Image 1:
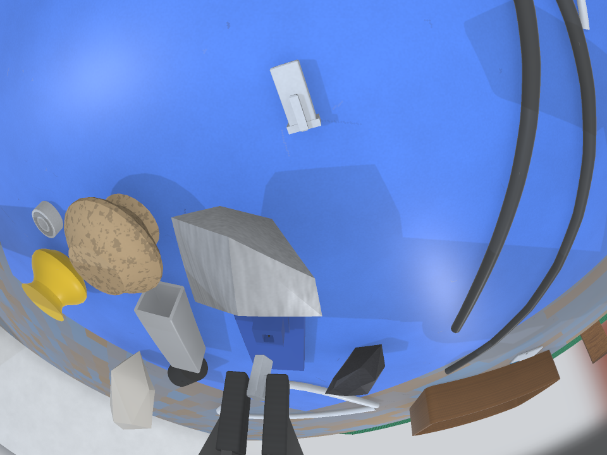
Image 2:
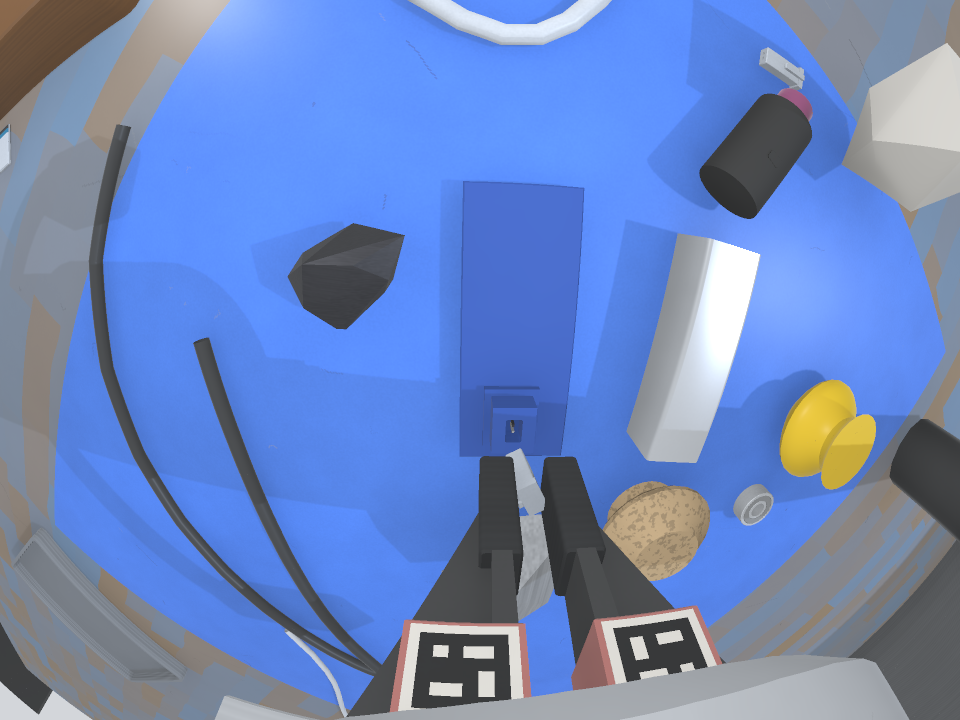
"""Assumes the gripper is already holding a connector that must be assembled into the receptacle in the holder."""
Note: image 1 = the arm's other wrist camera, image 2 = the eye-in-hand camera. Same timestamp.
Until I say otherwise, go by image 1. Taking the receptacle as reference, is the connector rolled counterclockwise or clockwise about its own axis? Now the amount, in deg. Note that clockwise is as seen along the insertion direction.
27° counterclockwise
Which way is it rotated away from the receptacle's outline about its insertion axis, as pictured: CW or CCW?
CCW
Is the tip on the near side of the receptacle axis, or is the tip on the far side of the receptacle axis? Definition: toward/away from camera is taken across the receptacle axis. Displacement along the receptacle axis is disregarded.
near side
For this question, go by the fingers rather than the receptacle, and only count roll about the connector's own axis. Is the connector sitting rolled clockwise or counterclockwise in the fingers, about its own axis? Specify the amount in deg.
27° counterclockwise
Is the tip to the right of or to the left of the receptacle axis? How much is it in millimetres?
0.6 mm left
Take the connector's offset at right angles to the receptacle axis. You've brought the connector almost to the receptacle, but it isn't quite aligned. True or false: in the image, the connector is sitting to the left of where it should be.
True
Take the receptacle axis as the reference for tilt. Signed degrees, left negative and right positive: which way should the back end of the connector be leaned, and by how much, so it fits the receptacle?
+4°
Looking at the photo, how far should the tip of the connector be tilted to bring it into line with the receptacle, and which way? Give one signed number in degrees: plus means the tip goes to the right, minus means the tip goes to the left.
-4°
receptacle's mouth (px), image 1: [268, 338]
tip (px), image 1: [264, 357]
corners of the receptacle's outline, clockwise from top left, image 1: [261, 334], [273, 335], [274, 342], [263, 341]
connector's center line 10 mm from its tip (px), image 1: [259, 380]
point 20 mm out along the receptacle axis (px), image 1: [262, 381]
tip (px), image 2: [517, 461]
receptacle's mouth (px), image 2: [513, 431]
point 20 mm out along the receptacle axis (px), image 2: [522, 471]
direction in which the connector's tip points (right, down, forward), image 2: [-0.12, -0.29, 0.95]
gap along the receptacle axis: 10.6 mm
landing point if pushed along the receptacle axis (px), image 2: [513, 440]
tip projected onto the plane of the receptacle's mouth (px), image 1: [267, 335]
